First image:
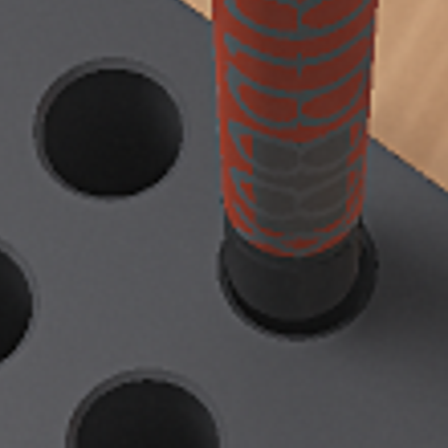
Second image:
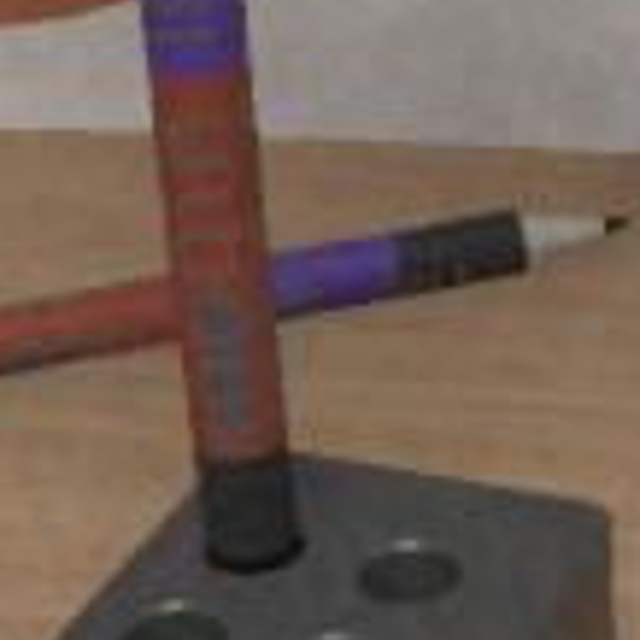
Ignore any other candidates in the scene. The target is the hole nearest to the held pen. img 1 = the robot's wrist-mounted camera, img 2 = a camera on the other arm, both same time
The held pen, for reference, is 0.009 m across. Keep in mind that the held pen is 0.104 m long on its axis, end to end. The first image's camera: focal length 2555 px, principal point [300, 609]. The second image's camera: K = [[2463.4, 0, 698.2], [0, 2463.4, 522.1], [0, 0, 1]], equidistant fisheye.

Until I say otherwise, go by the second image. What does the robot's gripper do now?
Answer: It's lined up and straight, so push it straight in.
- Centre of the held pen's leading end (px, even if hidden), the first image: [292, 263]
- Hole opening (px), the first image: [297, 266]
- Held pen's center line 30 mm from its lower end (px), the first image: [294, 58]
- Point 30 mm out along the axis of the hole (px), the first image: [297, 64]
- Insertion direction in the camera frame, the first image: [0.00, 0.25, 0.97]
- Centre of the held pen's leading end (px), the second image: [252, 543]
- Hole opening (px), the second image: [253, 542]
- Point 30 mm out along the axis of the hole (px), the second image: [222, 261]
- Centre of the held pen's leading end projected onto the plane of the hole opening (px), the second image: [253, 545]
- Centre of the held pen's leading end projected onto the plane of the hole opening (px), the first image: [292, 264]
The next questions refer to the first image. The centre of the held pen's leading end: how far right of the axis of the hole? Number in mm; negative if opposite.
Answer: -0.3
